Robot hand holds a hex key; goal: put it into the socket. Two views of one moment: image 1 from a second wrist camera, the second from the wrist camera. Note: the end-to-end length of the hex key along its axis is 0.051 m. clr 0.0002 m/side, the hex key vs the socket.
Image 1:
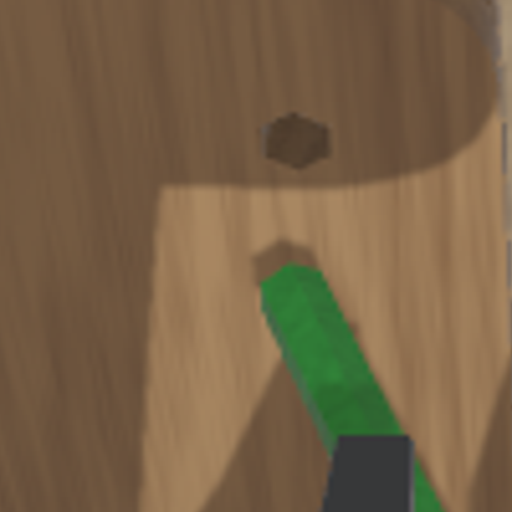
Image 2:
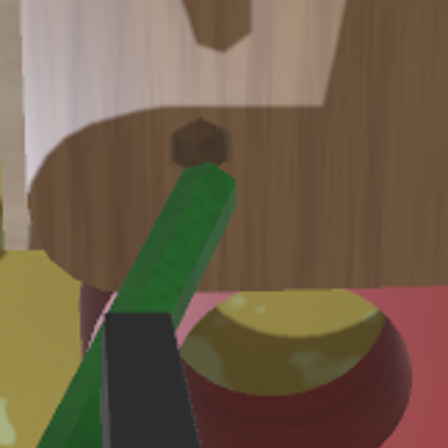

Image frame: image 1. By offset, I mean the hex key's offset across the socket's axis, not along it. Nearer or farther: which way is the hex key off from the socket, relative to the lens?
Farther

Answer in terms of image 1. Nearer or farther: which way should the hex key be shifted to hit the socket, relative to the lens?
Nearer

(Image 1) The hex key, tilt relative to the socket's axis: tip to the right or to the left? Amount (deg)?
19.7° left

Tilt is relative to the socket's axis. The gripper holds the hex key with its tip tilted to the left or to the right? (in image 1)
The tip is tilted to the left.

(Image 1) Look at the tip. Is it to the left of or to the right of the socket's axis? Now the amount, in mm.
0.6 mm right

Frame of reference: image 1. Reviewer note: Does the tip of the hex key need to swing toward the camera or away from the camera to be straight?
The tip needs to swing 7.4° toward the camera.

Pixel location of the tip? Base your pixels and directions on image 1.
[290, 288]

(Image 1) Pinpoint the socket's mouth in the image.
[295, 144]

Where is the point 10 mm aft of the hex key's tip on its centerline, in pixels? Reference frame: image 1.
[337, 386]

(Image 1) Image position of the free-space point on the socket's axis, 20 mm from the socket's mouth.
[273, 360]

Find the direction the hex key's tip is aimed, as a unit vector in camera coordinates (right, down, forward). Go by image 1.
[-0.35, -0.45, 0.82]

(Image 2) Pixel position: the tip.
[210, 186]

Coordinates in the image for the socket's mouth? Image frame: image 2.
[200, 148]

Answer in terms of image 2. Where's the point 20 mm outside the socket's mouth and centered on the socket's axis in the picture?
[223, 295]

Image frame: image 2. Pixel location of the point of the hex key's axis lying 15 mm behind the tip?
[147, 310]

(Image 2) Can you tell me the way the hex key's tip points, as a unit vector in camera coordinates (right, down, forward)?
[0.35, -0.40, 0.85]

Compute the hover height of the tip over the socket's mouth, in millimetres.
10.6

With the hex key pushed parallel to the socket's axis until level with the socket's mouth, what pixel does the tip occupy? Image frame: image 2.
[198, 114]

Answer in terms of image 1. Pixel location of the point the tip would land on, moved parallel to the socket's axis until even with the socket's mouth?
[301, 179]

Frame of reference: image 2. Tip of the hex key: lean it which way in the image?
Left
